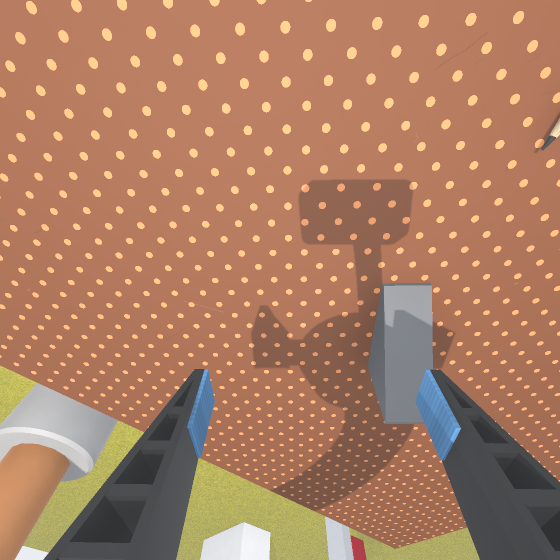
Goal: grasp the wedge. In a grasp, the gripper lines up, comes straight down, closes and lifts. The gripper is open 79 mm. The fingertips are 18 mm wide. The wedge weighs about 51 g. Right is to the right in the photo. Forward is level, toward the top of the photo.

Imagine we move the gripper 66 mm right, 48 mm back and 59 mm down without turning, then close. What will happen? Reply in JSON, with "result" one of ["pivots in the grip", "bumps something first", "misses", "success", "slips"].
{"result": "success"}

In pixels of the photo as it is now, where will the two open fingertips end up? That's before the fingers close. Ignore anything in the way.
[344, 360] and [469, 360]

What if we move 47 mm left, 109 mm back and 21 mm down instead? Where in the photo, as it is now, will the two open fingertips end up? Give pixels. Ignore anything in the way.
[167, 469] and [289, 470]

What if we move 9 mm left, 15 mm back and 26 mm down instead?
[208, 360] and [371, 360]

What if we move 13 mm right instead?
[246, 385] and [455, 386]
